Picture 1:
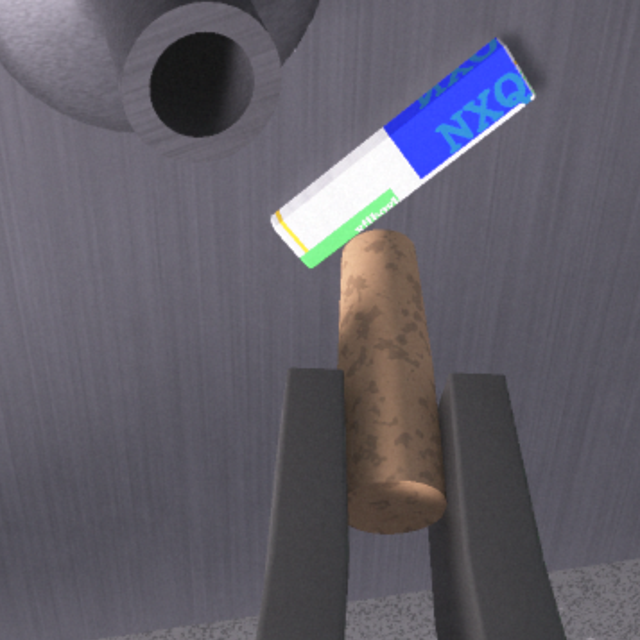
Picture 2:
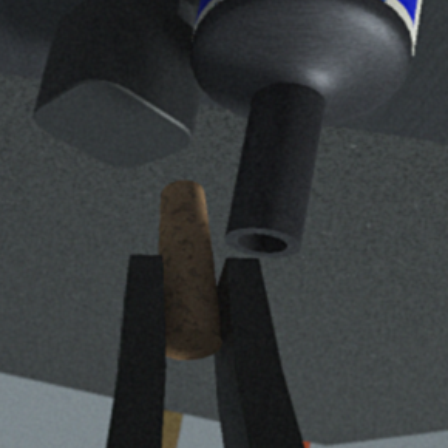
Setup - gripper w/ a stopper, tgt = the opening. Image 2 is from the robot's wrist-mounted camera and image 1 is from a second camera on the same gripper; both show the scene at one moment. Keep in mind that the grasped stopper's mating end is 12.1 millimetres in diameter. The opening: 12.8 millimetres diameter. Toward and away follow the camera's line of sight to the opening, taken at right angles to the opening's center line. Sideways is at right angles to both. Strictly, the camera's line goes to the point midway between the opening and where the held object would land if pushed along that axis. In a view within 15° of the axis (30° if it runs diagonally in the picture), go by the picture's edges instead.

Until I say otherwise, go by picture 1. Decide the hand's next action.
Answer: Tilt the stopper's back end 17° to the right and 12° nearer to the camera, pivoting on its tip. Move the stopper 10.8 mm to the left and 32.0 mm nearer to the camera. Then push it straight in.
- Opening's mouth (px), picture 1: (202, 86)
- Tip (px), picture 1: (378, 255)
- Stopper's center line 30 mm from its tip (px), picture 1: (388, 440)
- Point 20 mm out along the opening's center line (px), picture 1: (231, 160)
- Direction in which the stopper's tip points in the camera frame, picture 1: [0.04, -0.88, 0.48]
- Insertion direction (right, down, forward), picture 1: [-0.15, -0.68, 0.72]
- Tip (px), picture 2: (182, 194)
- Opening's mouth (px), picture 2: (262, 243)
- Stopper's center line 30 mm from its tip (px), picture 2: (187, 305)
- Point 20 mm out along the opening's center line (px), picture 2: (248, 316)
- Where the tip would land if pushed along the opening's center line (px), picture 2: (183, 187)
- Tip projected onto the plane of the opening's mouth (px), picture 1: (374, 248)
